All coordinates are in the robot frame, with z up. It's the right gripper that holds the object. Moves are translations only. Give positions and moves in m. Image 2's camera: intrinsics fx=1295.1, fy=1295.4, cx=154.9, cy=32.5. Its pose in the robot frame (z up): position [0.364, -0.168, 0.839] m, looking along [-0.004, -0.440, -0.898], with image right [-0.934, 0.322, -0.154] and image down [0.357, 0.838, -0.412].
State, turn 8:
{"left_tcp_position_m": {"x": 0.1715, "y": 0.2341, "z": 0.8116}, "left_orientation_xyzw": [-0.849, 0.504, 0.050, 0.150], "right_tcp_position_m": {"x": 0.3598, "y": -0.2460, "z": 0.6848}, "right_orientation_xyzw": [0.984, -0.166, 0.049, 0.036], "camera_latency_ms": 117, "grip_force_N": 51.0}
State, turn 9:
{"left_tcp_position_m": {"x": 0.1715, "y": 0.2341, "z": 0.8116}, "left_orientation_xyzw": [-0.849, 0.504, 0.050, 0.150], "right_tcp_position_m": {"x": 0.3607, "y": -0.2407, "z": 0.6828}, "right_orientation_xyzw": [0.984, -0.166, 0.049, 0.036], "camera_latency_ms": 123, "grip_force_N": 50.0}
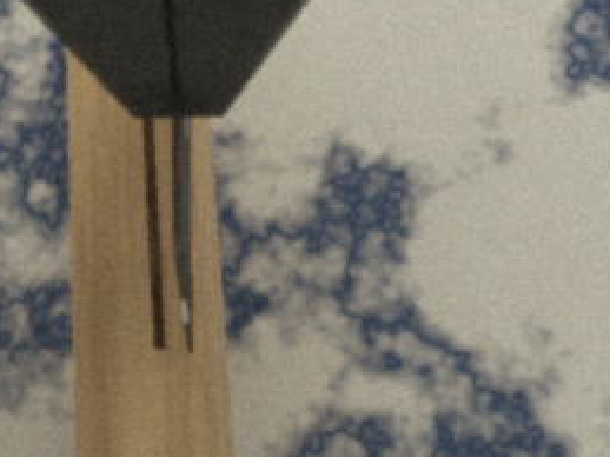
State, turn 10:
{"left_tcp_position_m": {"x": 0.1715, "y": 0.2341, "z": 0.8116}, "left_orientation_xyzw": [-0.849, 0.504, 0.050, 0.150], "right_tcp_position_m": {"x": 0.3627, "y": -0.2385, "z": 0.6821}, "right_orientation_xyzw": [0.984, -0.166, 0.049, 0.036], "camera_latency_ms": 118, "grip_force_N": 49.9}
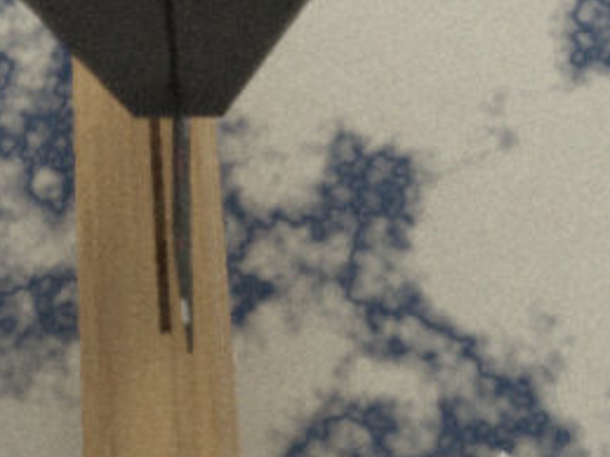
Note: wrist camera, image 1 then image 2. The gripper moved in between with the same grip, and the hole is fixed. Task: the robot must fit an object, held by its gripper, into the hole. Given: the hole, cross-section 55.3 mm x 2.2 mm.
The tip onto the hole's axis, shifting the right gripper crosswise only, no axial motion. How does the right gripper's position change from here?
{"x": 0.0048, "y": -0.0076, "z": 0.0000}
